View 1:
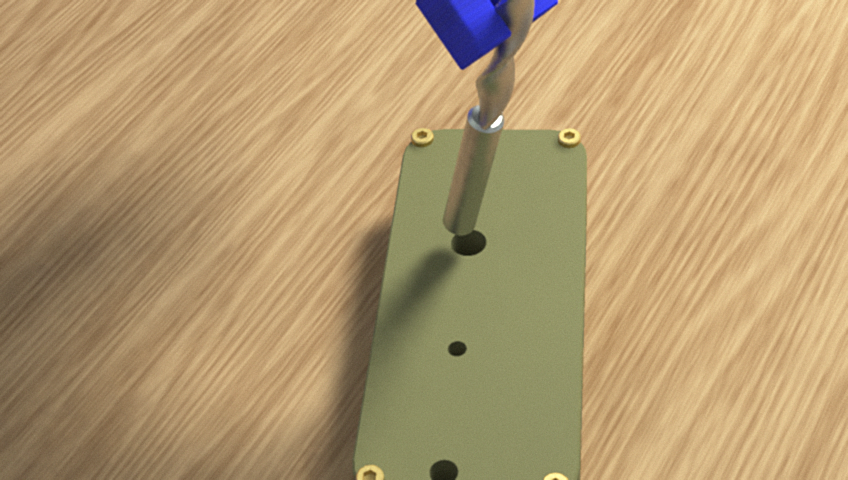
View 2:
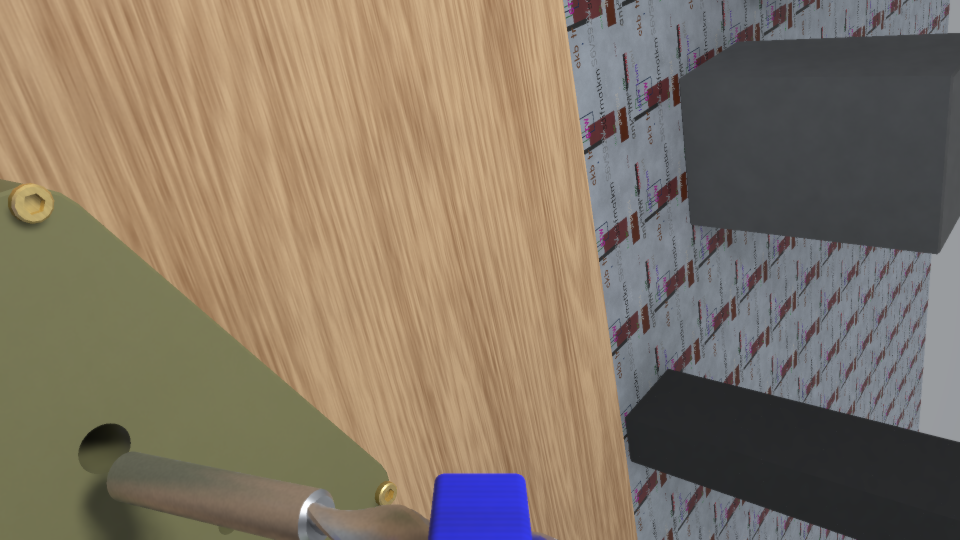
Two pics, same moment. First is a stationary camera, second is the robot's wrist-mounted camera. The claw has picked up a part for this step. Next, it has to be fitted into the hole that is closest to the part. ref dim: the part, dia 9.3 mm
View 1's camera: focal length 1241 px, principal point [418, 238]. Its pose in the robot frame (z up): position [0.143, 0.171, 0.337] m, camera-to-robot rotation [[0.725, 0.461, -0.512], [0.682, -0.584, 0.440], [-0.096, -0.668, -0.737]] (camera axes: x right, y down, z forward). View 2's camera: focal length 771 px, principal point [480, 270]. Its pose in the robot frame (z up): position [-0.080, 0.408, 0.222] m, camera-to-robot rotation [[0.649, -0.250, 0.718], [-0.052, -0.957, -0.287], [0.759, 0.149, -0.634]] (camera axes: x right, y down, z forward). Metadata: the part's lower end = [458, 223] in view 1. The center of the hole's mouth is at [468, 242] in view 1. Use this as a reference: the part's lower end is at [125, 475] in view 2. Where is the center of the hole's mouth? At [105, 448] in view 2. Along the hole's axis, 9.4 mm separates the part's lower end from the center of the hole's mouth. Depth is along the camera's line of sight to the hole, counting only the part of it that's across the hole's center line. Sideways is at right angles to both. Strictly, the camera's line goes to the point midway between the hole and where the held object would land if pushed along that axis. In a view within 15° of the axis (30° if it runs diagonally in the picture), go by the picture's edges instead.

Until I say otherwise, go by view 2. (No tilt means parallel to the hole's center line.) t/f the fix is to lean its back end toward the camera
true

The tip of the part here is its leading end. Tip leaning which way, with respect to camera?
Toward the camera.

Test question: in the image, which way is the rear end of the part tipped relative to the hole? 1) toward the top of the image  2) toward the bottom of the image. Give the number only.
1

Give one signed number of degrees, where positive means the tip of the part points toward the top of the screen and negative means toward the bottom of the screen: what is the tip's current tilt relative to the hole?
-13.5
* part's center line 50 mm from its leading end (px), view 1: [489, 106]
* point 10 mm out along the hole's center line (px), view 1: [466, 218]
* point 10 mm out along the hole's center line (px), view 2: [129, 464]
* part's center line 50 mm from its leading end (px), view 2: [339, 523]
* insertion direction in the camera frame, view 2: [-0.76, -0.15, 0.63]
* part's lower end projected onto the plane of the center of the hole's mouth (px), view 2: [102, 460]
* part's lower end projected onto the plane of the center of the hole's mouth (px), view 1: [461, 245]
